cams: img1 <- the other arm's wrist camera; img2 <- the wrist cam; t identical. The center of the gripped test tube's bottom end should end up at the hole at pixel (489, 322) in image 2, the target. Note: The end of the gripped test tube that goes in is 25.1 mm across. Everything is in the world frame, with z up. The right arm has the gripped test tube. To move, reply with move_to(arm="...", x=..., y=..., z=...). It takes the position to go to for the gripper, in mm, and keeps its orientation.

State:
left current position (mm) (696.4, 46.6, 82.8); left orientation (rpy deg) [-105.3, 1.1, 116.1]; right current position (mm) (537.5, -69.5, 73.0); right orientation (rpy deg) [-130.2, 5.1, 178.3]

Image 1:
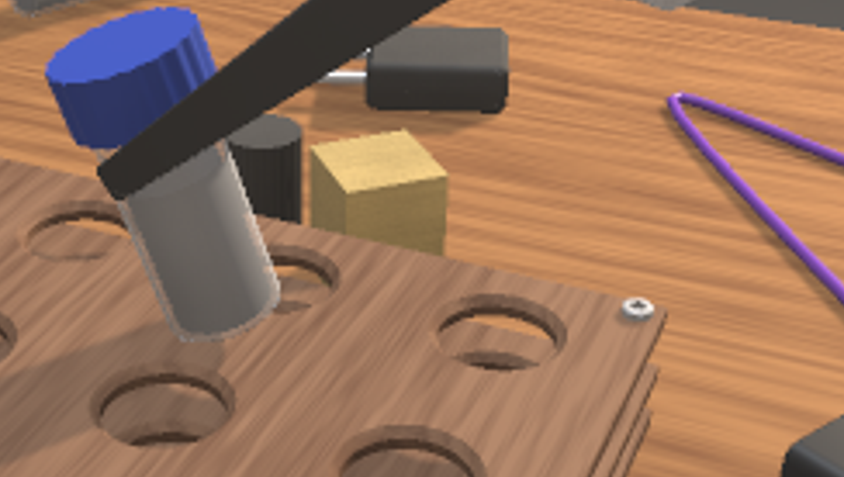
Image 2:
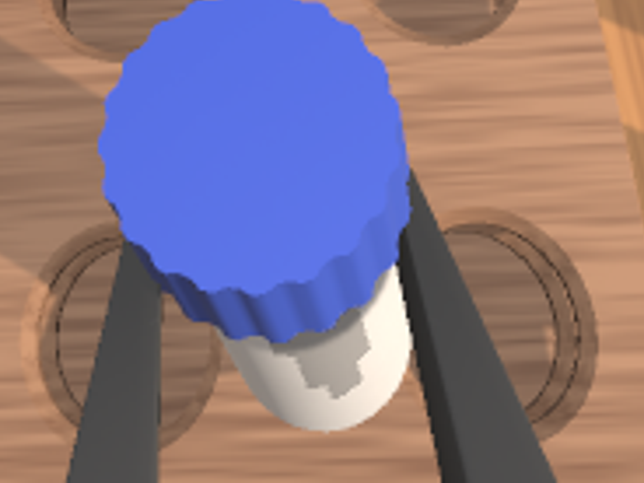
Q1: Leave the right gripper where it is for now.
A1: move_to(arm="right", x=537.5, y=-69.5, z=73.0)
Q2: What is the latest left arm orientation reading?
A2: [-105.3, 1.1, 116.1]
